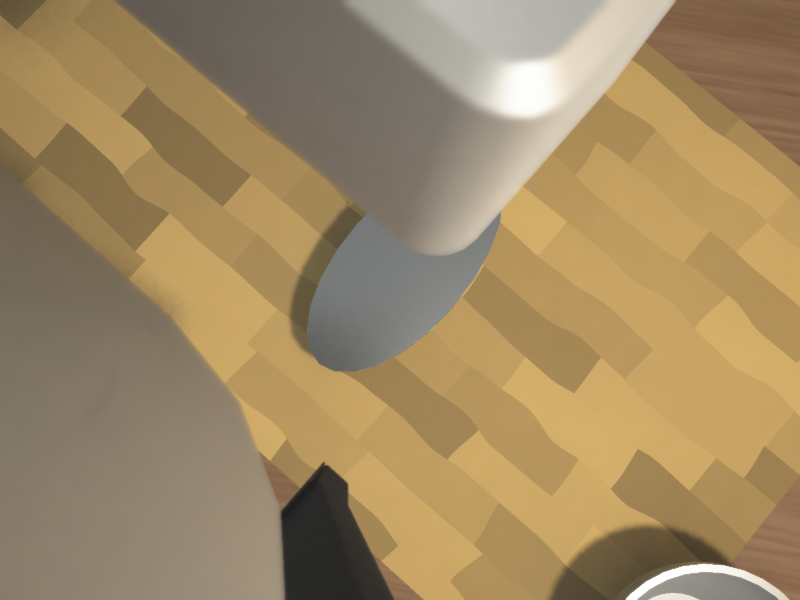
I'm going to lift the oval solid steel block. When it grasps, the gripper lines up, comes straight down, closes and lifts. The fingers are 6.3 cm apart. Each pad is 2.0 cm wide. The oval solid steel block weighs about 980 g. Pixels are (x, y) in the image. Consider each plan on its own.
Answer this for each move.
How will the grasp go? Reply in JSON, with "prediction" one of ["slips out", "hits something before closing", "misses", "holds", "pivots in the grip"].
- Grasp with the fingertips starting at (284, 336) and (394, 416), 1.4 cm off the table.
{"prediction": "slips out"}
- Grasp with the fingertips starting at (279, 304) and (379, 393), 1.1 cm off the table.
{"prediction": "slips out"}
